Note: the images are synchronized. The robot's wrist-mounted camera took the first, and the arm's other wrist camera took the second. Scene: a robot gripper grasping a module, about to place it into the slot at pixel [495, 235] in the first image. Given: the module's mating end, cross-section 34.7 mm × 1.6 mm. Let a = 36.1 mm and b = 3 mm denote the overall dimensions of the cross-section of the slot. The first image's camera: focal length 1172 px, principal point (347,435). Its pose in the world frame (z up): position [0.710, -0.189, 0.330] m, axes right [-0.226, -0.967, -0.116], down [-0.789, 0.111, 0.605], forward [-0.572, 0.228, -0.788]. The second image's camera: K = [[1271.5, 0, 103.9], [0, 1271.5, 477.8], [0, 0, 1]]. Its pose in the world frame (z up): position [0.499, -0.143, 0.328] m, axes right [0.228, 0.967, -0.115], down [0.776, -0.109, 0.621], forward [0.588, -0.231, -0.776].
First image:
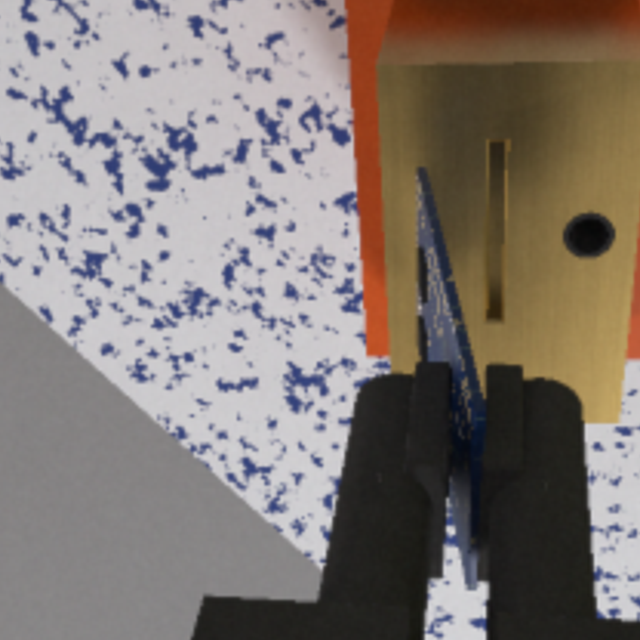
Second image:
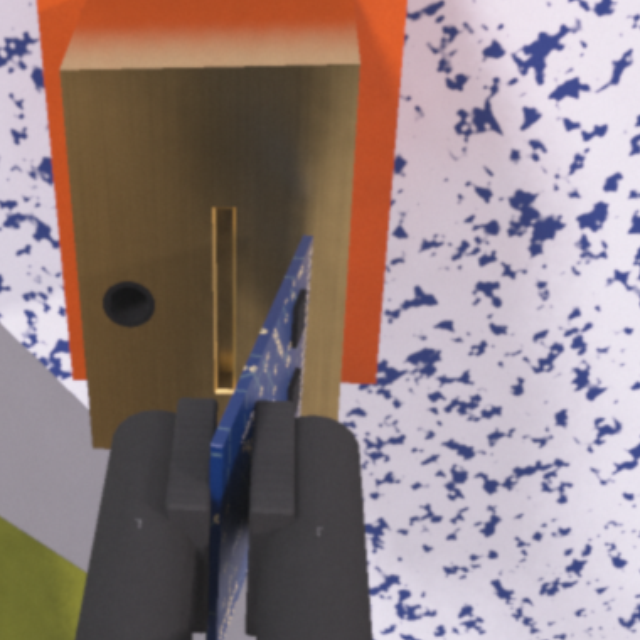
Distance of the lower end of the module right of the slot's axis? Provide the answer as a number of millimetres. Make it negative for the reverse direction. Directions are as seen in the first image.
-13.2

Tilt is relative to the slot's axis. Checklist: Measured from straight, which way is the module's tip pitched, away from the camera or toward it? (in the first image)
The tip is pitched 4° toward the camera.

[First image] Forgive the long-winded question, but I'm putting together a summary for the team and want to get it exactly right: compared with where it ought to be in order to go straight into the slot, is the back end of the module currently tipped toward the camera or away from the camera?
Away

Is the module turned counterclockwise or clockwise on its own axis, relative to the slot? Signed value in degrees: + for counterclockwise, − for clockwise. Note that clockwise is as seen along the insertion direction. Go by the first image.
-1

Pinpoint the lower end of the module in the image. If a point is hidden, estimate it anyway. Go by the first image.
(420,254)

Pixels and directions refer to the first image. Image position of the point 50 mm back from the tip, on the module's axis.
(461,440)

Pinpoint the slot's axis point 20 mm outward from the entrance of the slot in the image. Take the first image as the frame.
(493,291)

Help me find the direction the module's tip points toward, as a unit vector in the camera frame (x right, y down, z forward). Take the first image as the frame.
[-0.07, -0.66, 0.75]

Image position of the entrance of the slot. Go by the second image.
(224,304)

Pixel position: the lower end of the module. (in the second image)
(301,331)

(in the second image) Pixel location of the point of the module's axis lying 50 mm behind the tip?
(237,498)

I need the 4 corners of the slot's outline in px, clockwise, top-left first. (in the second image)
(215,209), (233,209), (233,390), (217,390)

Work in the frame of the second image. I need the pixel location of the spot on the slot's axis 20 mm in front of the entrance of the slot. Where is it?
(219,368)

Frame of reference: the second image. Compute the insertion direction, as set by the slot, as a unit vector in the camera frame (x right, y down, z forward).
[0.11, -0.62, 0.78]

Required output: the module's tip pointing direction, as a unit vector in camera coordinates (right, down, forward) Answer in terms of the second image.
[0.30, -0.54, 0.78]

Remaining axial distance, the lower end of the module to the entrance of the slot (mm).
8.0 mm

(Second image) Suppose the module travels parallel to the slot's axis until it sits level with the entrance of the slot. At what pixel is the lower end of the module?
(301,307)

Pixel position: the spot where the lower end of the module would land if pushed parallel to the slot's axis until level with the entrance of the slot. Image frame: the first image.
(423,233)

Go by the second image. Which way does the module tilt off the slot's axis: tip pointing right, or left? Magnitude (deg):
right, 11 degrees

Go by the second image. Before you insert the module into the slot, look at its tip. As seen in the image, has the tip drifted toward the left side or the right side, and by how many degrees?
The right side, 11 degrees

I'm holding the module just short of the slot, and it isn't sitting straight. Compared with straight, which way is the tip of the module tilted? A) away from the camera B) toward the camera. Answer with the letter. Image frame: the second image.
A

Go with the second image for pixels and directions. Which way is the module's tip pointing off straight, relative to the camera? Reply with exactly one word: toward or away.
away
